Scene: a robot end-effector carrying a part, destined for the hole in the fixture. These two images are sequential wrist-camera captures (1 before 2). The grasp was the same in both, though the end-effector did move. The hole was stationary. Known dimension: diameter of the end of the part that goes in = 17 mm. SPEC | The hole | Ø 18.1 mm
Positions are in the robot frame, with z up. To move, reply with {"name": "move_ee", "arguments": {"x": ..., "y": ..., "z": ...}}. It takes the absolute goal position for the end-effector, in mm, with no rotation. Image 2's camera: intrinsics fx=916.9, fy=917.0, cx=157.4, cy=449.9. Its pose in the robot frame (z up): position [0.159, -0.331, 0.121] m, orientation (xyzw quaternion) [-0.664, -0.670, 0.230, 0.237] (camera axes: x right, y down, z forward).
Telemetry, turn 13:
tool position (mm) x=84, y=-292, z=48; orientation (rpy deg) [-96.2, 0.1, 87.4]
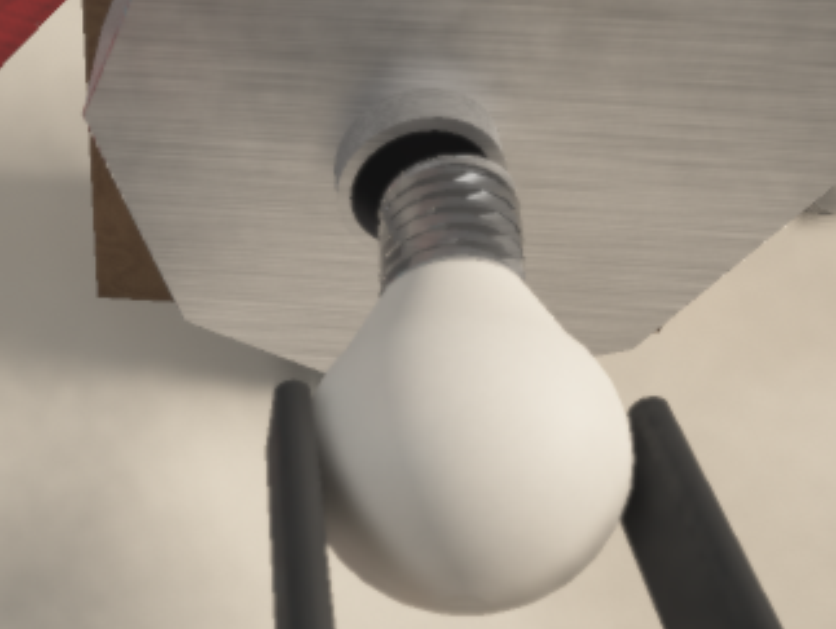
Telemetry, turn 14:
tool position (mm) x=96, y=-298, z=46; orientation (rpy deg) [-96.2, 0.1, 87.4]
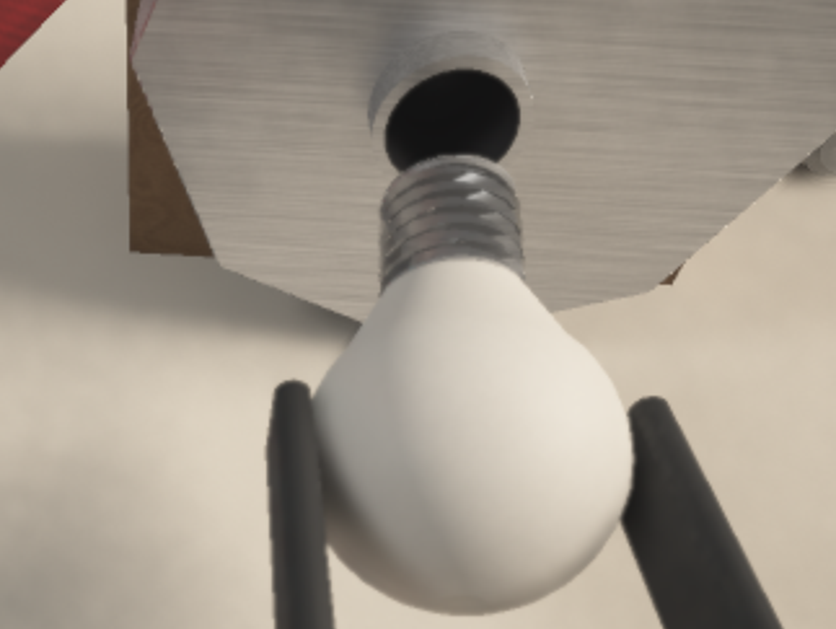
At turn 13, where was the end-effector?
x=84, y=-292, z=48
